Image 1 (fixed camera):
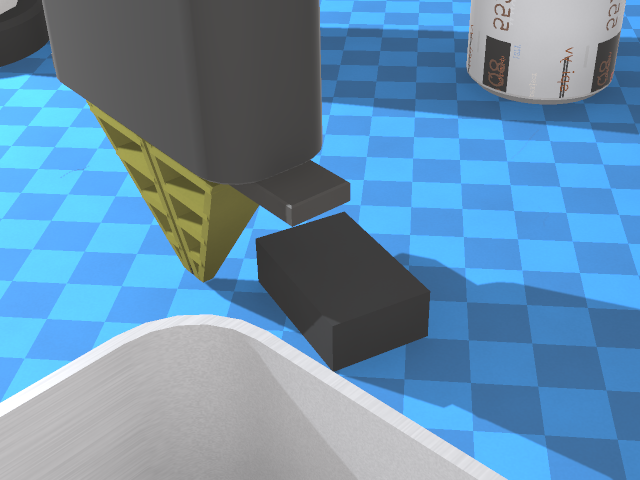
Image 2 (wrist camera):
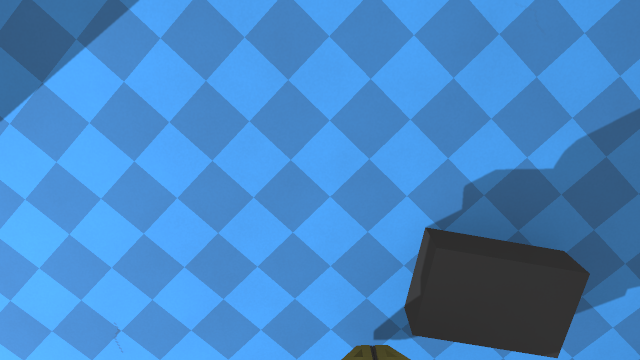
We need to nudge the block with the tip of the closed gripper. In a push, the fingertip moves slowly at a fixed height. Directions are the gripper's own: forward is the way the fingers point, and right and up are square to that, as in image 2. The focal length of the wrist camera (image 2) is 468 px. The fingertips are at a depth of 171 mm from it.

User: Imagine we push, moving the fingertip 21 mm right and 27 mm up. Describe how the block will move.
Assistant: It slides, and turns clockwise by about 25° (seen from above).

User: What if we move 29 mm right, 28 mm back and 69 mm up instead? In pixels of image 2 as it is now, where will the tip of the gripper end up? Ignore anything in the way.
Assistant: [497, 193]

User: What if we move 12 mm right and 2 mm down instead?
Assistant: [404, 354]
